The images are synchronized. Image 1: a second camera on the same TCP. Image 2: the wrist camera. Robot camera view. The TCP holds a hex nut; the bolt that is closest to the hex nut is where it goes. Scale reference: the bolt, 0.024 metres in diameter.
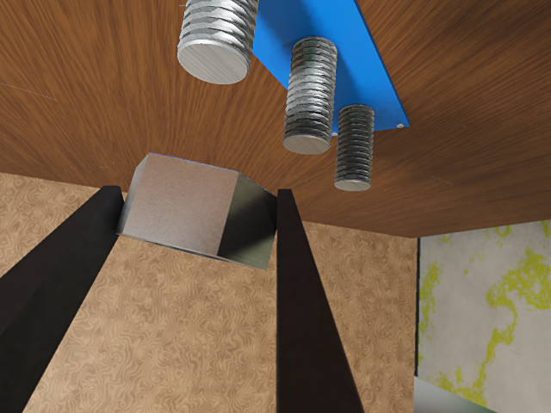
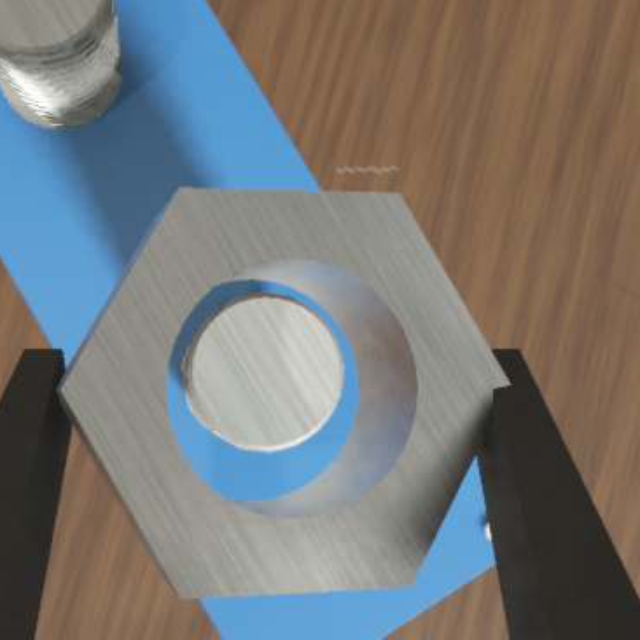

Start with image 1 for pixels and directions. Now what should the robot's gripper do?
Tilt the hex nut's rear end 7 degrees right, pivoting on its leading end. Shift the hex nut 4.2 mm left and 3.8 mm to the far side. Then slide it straight on.
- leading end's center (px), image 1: (209, 183)
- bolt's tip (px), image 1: (213, 65)
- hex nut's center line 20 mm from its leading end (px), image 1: (189, 250)
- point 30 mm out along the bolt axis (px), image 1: (199, 153)
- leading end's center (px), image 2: (252, 388)
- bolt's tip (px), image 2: (266, 371)
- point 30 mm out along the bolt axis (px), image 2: (287, 366)
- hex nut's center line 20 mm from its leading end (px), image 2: (294, 387)
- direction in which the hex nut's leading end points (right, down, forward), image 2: [-0.21, 0.14, 0.97]
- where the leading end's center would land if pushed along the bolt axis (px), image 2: (233, 390)
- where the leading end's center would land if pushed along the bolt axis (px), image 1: (227, 62)

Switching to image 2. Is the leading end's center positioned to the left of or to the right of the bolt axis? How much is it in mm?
left, 4.9 mm

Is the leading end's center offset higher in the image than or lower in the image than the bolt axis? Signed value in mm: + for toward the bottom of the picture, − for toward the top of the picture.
2.8

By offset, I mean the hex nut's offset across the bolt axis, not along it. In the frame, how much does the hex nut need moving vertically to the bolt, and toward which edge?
2.8 mm, toward the top edge
